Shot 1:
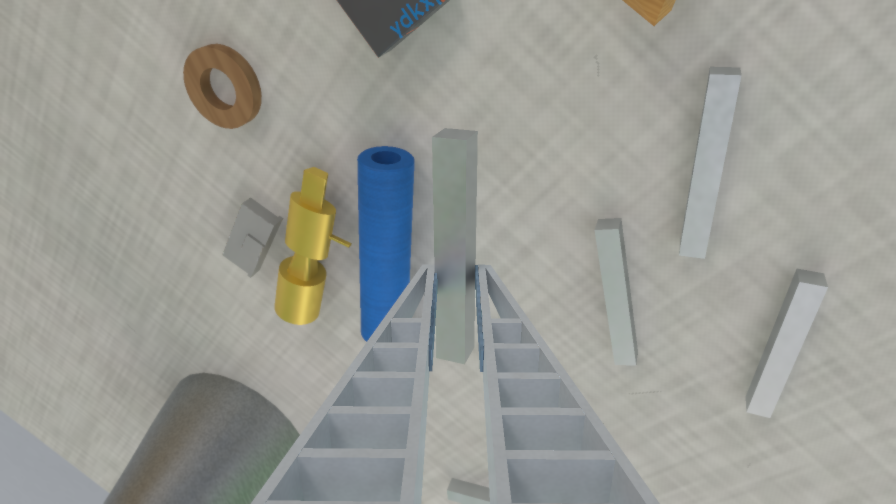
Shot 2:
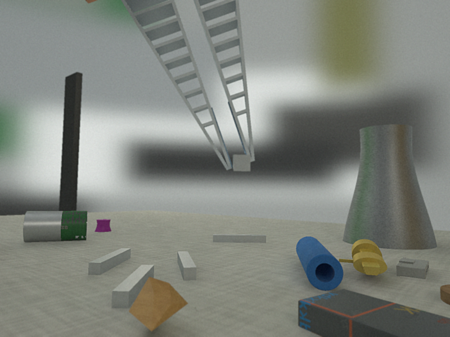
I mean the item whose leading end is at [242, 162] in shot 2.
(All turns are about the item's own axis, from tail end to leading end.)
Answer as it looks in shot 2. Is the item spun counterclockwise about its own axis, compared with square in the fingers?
no

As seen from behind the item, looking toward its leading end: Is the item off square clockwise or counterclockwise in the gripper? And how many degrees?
counterclockwise, 20°

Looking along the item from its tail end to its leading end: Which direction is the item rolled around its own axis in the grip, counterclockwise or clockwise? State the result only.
counterclockwise
